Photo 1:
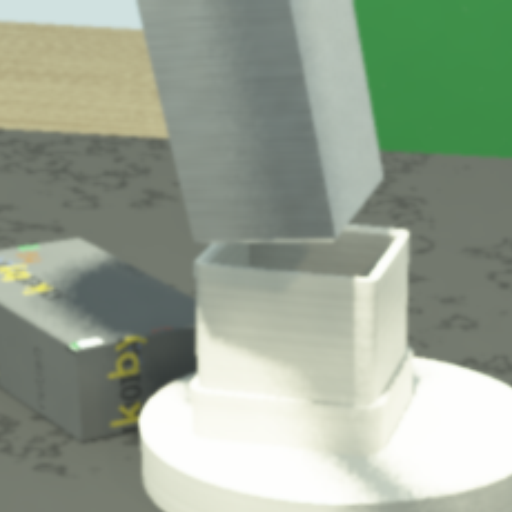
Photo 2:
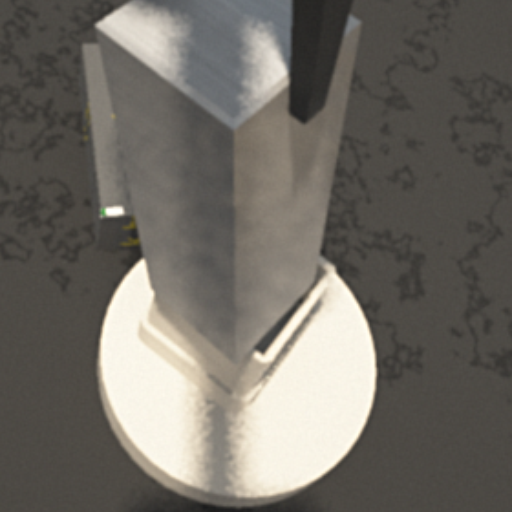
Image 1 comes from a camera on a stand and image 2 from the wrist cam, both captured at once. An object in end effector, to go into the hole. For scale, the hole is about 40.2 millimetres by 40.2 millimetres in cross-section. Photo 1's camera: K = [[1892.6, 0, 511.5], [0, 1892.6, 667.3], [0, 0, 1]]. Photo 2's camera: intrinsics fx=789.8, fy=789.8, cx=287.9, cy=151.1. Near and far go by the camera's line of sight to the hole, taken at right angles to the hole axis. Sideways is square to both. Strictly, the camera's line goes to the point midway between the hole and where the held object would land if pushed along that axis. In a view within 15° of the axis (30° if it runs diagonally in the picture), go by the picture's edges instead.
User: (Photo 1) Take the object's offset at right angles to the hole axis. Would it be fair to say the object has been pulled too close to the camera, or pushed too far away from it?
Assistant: pulled
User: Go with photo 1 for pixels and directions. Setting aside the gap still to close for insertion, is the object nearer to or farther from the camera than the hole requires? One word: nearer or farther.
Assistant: nearer
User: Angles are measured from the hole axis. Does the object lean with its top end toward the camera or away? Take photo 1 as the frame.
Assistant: toward
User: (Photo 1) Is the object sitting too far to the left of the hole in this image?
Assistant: Yes
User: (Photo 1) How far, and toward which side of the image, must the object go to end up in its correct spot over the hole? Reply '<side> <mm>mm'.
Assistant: right 3.4mm
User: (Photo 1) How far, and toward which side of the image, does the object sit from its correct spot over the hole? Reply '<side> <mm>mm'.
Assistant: left 3.4mm
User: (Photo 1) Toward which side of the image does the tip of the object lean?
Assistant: Right
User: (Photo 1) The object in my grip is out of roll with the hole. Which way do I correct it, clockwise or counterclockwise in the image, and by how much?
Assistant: Counterclockwise, by 7°.
